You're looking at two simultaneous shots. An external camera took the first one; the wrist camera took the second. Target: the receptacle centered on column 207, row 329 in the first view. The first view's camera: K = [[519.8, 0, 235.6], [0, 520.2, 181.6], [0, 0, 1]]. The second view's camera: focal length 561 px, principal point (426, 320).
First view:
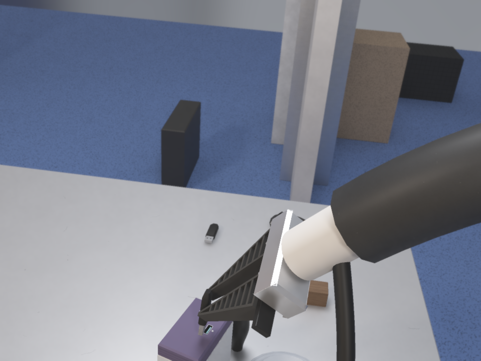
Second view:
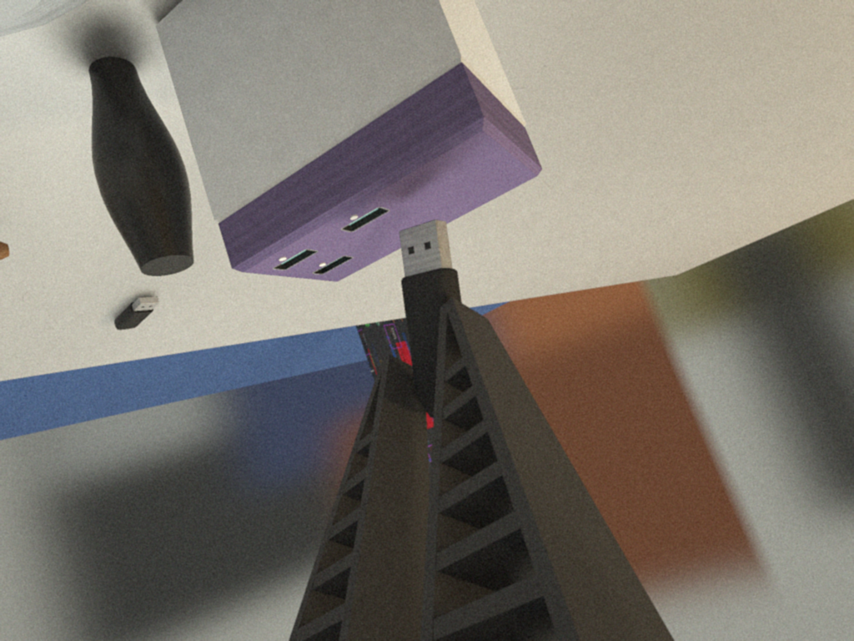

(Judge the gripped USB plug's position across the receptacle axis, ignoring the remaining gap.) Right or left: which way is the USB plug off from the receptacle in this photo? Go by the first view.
It's off to the left.
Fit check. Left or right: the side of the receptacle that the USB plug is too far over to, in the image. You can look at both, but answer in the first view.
Left
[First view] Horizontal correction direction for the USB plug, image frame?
right
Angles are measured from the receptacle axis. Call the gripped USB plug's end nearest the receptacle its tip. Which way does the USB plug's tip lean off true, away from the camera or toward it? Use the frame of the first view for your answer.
Toward
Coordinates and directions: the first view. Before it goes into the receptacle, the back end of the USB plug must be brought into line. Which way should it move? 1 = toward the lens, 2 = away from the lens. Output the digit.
1
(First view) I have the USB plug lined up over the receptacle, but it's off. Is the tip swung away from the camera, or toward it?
Toward the camera.
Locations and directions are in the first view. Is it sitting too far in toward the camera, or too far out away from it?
Too far in toward the camera
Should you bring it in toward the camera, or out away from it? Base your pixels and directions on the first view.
Out away from it
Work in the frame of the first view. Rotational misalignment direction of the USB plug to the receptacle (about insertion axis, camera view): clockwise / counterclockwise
counterclockwise
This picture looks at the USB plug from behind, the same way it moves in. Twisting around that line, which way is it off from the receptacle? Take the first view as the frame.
Counterclockwise.
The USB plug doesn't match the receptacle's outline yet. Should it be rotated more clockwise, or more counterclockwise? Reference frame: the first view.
It should be rotated more clockwise.
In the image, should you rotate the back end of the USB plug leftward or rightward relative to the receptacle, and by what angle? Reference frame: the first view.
Leftward, 5.6°
